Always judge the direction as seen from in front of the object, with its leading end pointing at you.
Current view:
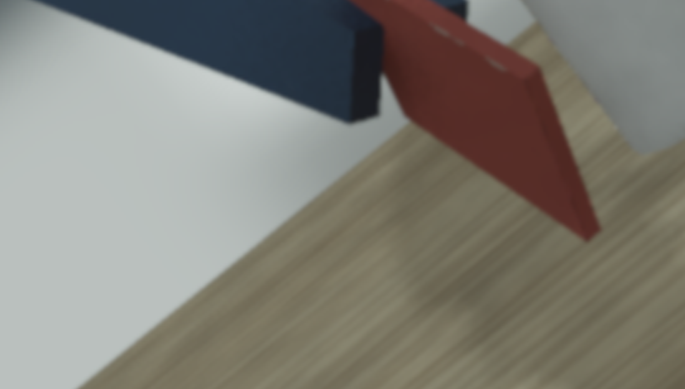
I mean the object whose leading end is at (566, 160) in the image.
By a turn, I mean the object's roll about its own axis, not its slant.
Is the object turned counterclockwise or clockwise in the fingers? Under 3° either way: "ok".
Counterclockwise
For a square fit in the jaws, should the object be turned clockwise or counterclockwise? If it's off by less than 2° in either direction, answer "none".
Clockwise
